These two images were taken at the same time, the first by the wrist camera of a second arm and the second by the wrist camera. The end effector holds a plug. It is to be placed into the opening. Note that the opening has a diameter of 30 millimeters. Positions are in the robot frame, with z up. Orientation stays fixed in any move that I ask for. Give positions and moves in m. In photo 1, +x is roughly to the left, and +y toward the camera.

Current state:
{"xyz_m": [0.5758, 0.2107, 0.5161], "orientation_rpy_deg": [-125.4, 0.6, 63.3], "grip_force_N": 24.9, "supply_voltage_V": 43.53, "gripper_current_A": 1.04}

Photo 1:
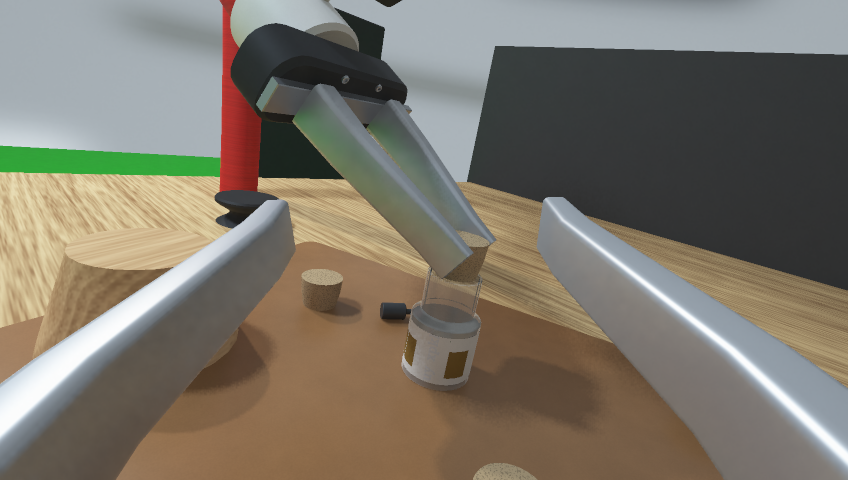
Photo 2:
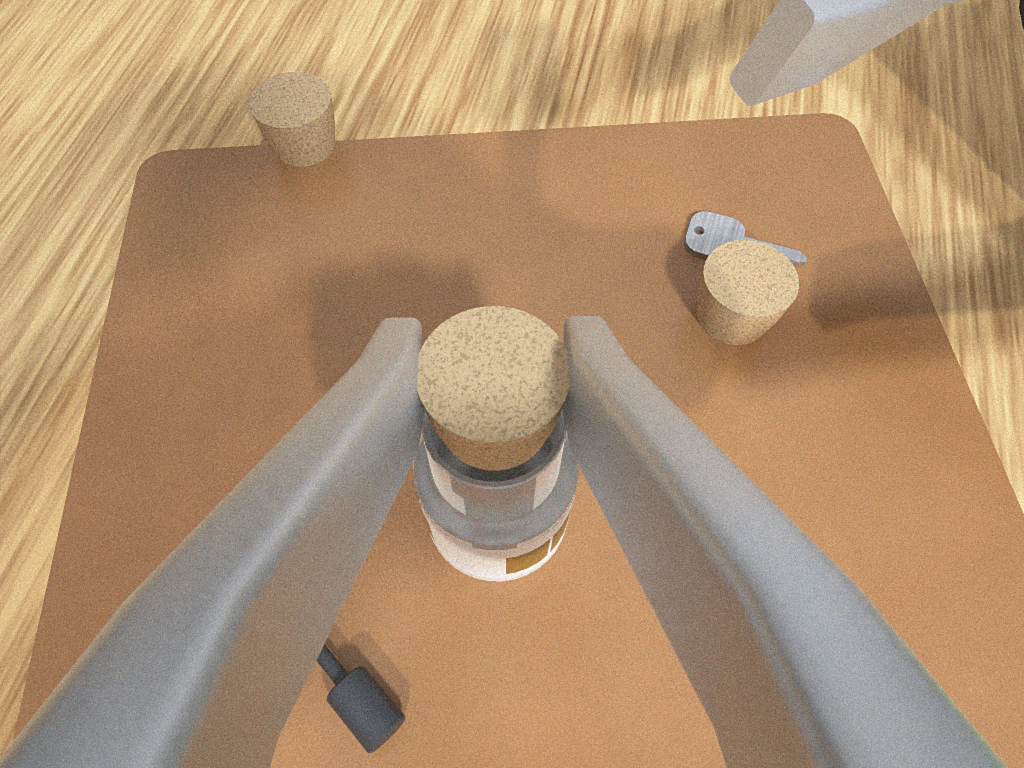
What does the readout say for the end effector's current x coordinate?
0.5758
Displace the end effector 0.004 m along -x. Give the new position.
[0.5718, 0.2107, 0.5161]
